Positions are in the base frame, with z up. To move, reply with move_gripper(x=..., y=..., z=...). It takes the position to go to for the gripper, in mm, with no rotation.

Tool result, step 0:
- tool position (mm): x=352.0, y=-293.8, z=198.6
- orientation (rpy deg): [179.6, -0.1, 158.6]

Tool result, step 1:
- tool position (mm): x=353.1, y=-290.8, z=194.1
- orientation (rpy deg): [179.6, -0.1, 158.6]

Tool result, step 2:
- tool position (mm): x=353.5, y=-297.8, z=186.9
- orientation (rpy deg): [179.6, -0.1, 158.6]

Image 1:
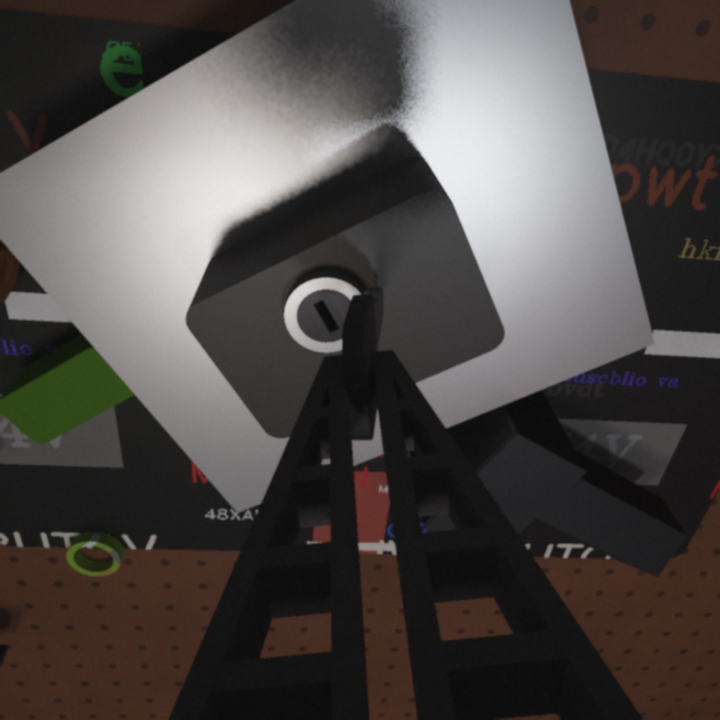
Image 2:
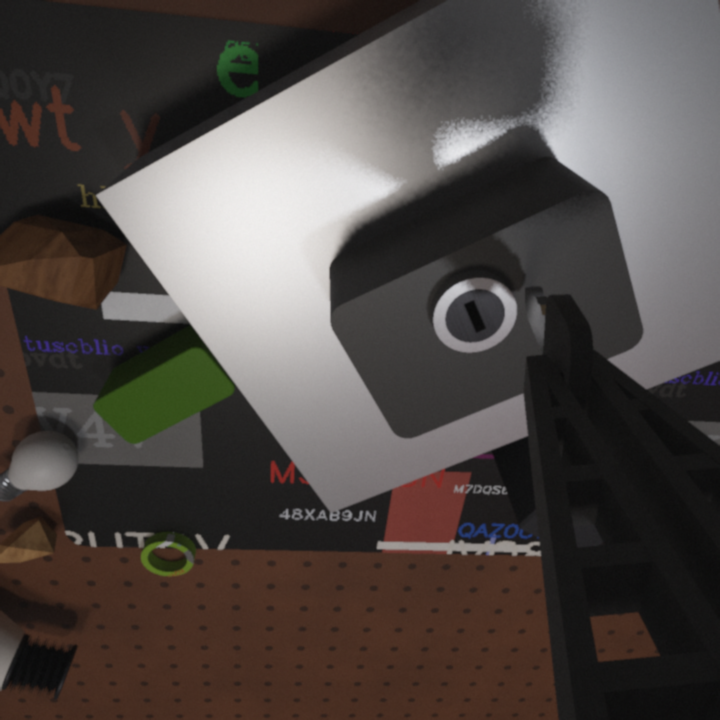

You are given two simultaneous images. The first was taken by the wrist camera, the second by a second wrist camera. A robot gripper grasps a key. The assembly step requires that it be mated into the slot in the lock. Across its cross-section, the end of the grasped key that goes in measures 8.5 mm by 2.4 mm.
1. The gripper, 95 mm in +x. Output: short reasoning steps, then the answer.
Now at x=353.5, y=-297.8, z=186.9
Move by x=95.0, y=0.0, z=0.0
x: 353.5 + 95.0 = 448.5
y: -297.8 + 0.0 = -297.8
z: 186.9 + 0.0 = 186.9
Answer: move_gripper(x=448.5, y=-297.8, z=186.9)
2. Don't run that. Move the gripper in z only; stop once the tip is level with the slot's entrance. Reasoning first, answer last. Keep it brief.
Now at x=353.5, y=-297.8, z=186.9
Move by x=0.0, y=0.0, z=-0.5
x: 353.5 + 0.0 = 353.5
y: -297.8 + 0.0 = -297.8
z: 186.9 - 0.5 = 186.4
Answer: move_gripper(x=353.5, y=-297.8, z=186.4)
